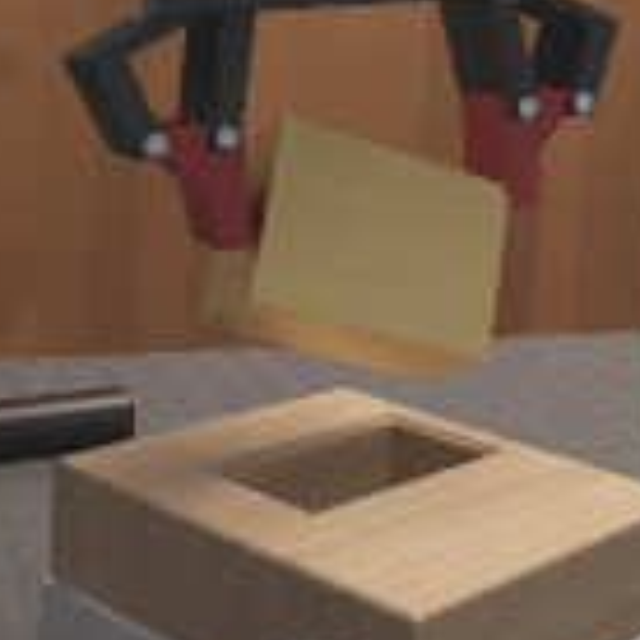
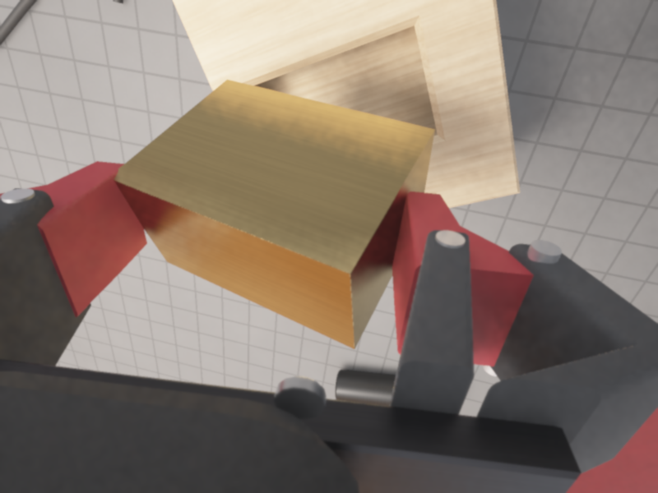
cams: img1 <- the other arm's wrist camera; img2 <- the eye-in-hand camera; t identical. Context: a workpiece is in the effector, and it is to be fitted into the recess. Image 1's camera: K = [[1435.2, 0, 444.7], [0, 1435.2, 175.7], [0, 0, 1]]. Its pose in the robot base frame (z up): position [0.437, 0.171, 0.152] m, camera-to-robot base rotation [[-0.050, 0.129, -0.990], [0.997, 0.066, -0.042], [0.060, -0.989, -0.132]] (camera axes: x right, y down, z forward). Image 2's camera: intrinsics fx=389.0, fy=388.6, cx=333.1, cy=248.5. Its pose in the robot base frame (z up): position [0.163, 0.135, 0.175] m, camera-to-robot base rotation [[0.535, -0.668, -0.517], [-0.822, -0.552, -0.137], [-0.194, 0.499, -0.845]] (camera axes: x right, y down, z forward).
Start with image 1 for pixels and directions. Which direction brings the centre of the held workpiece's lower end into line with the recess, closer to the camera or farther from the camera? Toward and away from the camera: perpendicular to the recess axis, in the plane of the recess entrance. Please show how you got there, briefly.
Image 1: leading end at (343, 343), recess at (356, 458)
Image 2: leading end at (326, 152), recess at (335, 113)
Let g be the gap along the axis, d the offset away from image 1's camera, and s the offset to the right in image 1
s ≈ -4.4 mm
In image 1 it looks 25.1 mm out along the axis: 0.95 g + 0.32 d = 25.1
In image 2 it looks 9.2 mm out along the axis: 0.27 g + 0.93 d + 0.26 s = 9.2
Solving: g = 25.1 mm, d = 3.8 mm
Final answer: closer
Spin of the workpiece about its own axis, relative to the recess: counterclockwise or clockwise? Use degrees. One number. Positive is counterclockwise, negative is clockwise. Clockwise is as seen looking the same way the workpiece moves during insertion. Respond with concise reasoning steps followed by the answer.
Across its leading end, its midline runs from (223, 313) to (454, 371)
Matched to the recess, that would run from (252, 306) to (423, 375)
So it's rolled about 23° clockwise
Final answer: -23
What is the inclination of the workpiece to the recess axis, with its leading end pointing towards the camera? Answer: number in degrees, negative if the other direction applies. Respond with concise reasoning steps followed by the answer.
If it were straight, the workpiece would be seen about 76° from end-on
It's seen about 103° from end-on
Its rear end leans 103 - 76 = 27° farther from the camera, so its leading end points closer to the camera
Final answer: 27
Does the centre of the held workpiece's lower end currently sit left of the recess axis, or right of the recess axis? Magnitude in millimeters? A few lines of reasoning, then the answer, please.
Leading end at (343, 343), recess at (356, 458)
Gap along the axis ≈ 25.3 mm
Pushed straight in, it lands at (337, 451)
Its miss has a component of 19.5 px left
Scale that way ≈ 4.44 px/mm
Offset = 19.5 / 4.44 = 4.4 mm
Final answer: left, 4.4 mm
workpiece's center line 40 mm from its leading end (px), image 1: (369, 177)
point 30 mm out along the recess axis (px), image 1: (363, 327)
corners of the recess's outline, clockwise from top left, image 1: (208, 467), (393, 416), (495, 449), (312, 509)
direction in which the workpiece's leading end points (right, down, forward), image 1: [-0.13, 0.93, -0.34]
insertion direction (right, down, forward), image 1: [-0.06, 0.99, 0.13]
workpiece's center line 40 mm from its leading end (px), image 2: (240, 259)
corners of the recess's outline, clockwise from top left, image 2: (237, 91), (414, 25), (437, 136), (275, 181)
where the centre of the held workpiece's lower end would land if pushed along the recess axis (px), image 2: (342, 130)
